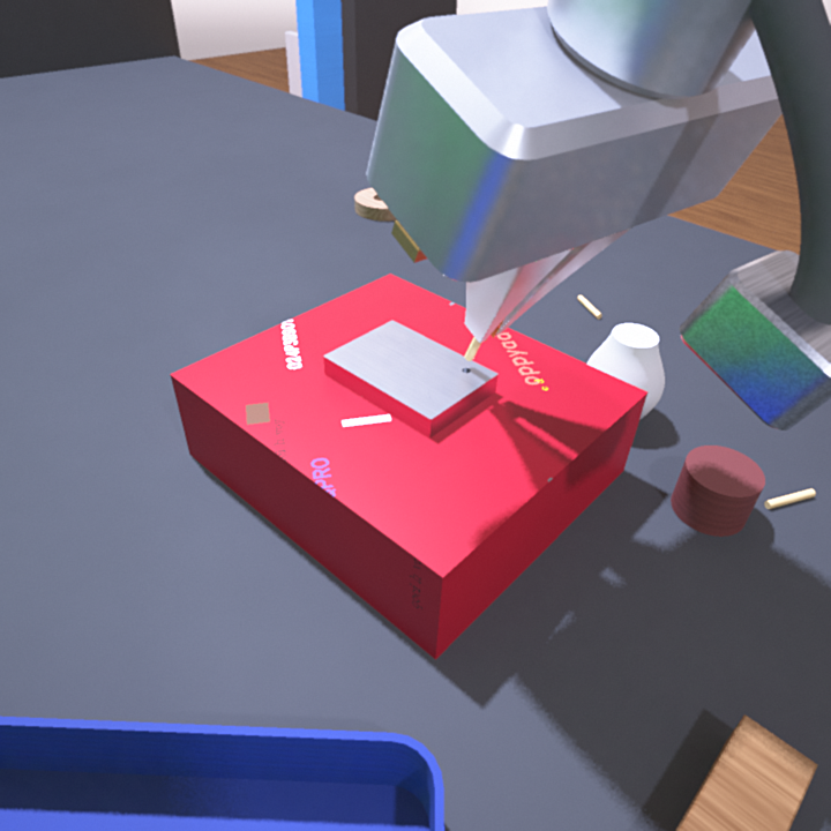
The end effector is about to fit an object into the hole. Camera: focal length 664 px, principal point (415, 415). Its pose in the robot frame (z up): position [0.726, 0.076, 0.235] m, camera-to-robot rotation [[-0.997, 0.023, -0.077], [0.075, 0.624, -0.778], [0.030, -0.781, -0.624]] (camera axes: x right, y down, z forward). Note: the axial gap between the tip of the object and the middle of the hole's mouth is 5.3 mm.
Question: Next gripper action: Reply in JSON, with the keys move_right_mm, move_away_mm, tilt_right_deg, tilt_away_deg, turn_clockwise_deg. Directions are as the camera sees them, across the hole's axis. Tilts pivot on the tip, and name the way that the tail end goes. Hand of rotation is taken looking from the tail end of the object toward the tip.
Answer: {"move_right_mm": -0.5, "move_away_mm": -2.8, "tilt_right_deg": -15, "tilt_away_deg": 17, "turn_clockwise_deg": 0}
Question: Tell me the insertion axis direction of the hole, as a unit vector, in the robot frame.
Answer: [0.00, 0.00, -1.00]
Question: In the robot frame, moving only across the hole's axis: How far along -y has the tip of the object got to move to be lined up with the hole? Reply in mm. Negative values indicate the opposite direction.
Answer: -3
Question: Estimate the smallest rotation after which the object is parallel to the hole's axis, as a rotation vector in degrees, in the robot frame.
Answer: [19, 11, 0]
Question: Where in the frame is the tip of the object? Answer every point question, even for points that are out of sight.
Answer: (468, 357)
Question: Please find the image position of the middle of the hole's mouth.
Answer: (466, 370)
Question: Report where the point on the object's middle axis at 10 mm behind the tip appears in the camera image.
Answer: (475, 344)
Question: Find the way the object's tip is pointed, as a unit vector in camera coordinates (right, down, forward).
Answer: [-0.24, 0.52, 0.82]
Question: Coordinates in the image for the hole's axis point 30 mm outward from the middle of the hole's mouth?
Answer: (471, 313)
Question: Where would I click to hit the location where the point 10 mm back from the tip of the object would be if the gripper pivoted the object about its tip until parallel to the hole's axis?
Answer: (470, 339)
